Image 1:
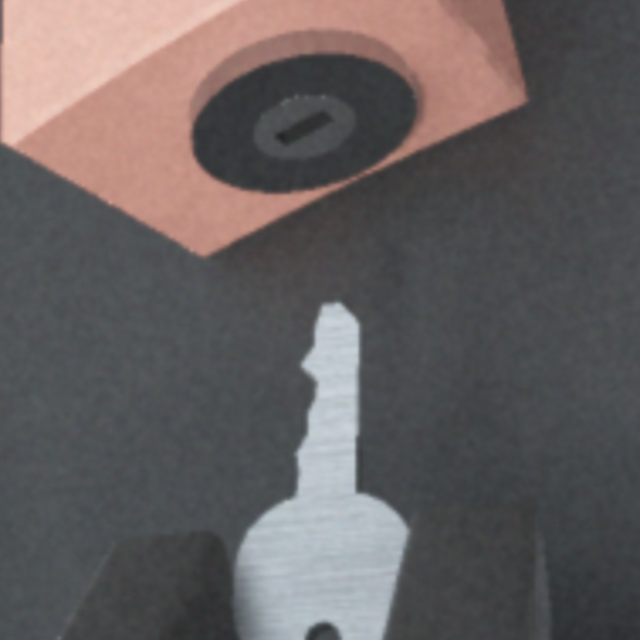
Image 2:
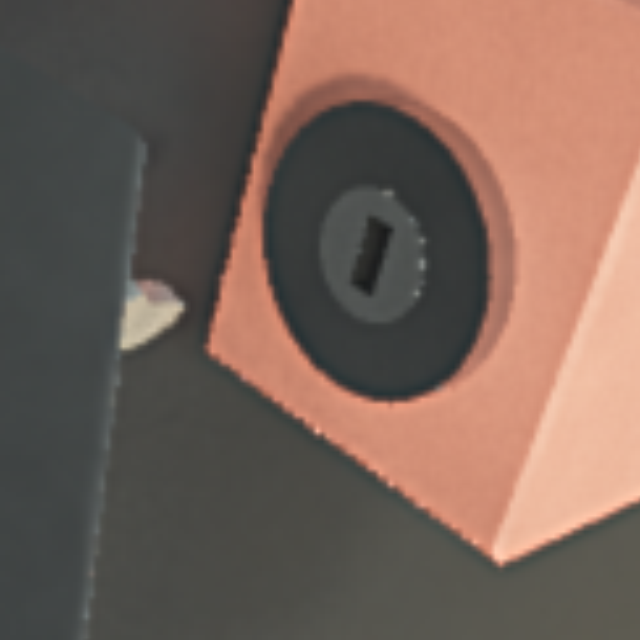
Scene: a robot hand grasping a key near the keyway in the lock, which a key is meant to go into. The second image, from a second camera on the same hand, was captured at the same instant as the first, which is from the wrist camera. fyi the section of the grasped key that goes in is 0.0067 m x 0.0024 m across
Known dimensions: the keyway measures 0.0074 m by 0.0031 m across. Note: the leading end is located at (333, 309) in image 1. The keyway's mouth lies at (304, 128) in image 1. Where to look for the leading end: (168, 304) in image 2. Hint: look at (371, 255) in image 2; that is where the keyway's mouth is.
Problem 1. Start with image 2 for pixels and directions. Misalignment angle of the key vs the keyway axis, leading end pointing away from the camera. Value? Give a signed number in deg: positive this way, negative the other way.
+11
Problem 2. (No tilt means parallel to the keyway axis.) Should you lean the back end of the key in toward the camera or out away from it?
away
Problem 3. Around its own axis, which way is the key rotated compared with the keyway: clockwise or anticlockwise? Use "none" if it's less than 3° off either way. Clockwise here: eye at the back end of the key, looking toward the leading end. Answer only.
Clockwise
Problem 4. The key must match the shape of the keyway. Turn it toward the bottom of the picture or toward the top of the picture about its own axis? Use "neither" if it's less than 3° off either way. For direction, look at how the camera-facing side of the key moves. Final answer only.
Up
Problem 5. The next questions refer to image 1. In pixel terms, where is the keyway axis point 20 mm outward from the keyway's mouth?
(326, 261)
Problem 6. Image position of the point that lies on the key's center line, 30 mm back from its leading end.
(327, 561)
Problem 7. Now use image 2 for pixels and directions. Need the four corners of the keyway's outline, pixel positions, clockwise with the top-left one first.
(369, 212), (393, 228), (372, 298), (349, 282)
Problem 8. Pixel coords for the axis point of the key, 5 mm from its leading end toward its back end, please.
(131, 308)
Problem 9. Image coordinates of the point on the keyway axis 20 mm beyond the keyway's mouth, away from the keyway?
(222, 289)
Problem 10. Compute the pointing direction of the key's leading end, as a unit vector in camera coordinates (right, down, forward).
[0.49, -0.20, 0.85]
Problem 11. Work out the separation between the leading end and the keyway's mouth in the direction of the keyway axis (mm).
26.7 mm
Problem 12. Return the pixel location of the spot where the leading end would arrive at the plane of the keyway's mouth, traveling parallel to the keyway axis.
(373, 256)
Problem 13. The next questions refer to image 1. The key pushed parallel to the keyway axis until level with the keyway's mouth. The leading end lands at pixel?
(303, 127)
